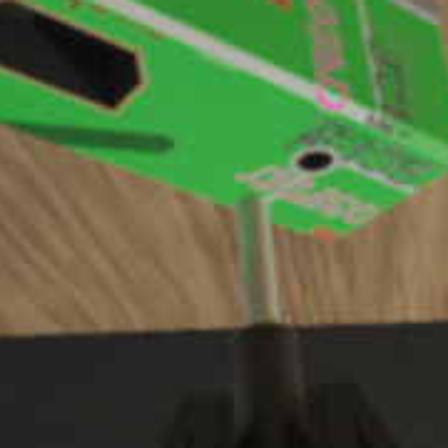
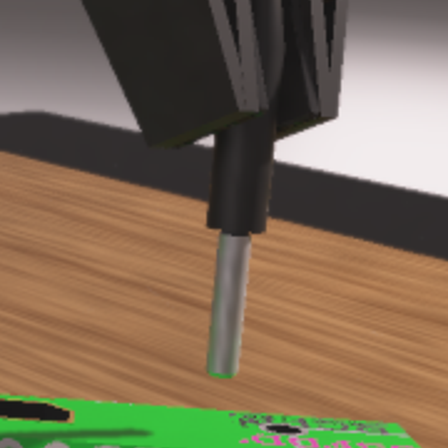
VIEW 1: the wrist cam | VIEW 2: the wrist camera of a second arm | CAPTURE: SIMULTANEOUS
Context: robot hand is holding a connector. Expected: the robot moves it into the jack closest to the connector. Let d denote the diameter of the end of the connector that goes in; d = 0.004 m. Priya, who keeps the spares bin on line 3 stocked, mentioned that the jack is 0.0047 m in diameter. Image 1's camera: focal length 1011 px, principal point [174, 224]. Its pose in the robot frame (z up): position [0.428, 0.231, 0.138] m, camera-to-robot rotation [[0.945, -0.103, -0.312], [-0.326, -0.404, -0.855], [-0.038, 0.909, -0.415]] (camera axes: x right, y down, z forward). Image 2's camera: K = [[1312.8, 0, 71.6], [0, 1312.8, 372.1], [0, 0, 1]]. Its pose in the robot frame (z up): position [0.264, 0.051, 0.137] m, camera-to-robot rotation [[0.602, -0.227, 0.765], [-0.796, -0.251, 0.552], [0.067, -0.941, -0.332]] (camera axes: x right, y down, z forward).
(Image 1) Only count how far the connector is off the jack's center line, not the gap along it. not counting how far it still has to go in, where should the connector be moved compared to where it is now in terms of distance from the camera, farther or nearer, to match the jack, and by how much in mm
farther, 4.0 mm
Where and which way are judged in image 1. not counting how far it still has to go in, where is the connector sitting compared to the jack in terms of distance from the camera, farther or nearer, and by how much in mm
nearer, 4.0 mm
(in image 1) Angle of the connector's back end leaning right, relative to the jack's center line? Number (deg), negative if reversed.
0
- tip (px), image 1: [249, 199]
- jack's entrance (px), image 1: [314, 161]
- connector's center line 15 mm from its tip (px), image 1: [260, 311]
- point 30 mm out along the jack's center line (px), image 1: [346, 383]
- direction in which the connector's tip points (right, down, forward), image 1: [-0.04, -0.86, 0.51]
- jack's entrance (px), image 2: [283, 429]
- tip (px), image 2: [221, 375]
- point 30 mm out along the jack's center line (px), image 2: [308, 191]
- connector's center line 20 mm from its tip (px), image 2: [237, 213]
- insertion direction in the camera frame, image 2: [-0.07, 0.98, 0.19]
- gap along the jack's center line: 6.9 mm
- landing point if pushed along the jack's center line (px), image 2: [216, 430]
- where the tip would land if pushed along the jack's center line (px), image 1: [245, 152]
